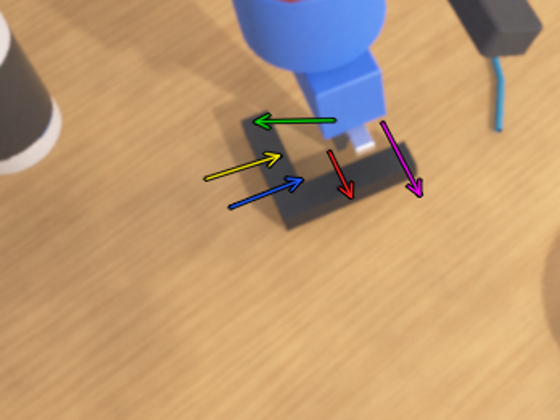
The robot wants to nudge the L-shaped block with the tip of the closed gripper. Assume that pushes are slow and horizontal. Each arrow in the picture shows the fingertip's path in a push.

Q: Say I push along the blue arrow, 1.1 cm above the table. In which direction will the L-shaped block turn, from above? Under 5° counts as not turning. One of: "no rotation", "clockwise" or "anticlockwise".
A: no rotation
